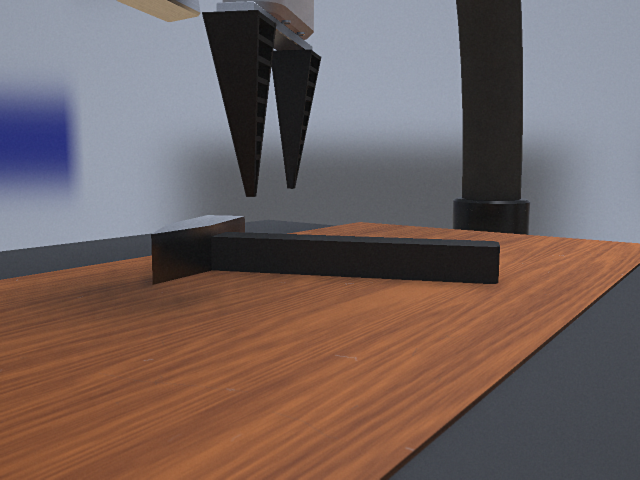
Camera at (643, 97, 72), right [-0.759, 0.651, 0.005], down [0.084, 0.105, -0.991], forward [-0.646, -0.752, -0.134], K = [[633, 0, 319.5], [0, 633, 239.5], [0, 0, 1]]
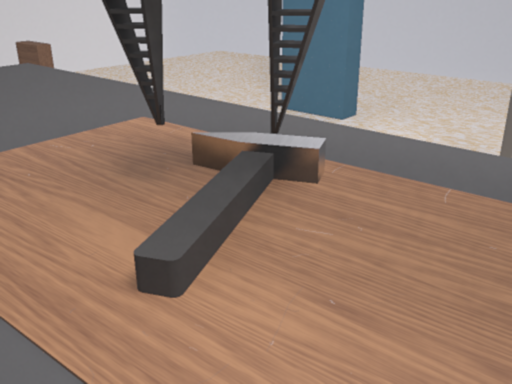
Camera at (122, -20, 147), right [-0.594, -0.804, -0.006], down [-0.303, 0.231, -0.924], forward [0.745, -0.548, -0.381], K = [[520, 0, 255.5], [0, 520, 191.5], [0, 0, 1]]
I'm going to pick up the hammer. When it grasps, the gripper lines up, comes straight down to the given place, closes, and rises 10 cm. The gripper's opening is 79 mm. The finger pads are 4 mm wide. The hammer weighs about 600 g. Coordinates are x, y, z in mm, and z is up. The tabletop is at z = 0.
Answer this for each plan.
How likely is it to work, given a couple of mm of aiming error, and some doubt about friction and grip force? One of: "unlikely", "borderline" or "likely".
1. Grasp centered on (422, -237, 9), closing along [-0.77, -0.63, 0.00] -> likely
